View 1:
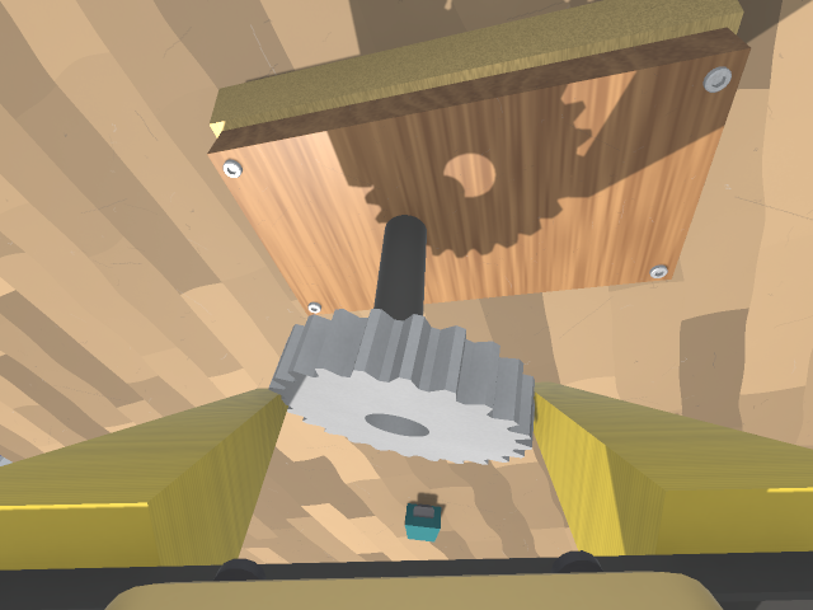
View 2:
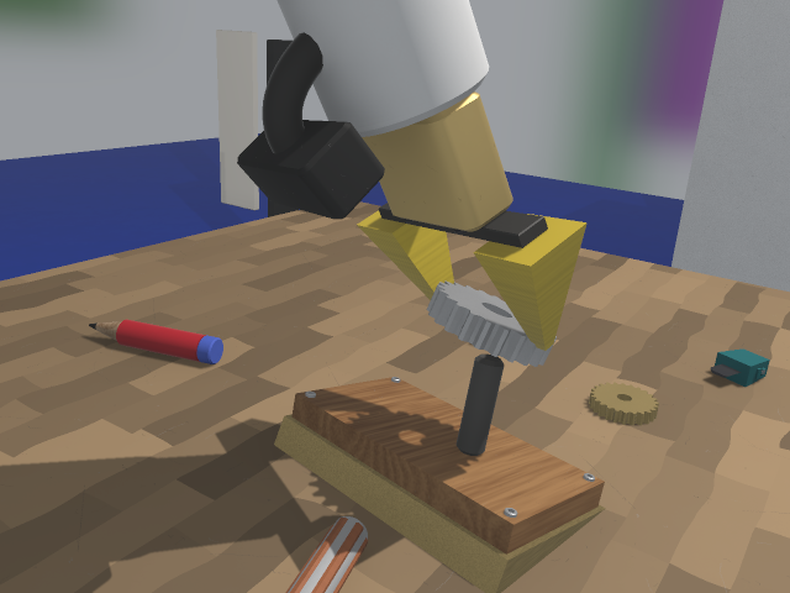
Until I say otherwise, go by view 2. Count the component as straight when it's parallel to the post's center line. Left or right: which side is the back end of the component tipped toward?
Right

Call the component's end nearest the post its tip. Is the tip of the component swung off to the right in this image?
No.

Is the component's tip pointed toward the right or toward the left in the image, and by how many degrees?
Toward the left, 12°

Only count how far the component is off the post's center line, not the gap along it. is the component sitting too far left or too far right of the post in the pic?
too far left

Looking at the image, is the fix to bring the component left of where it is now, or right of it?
The fix is to bring it right.

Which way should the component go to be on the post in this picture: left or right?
right

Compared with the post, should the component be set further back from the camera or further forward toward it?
Further forward
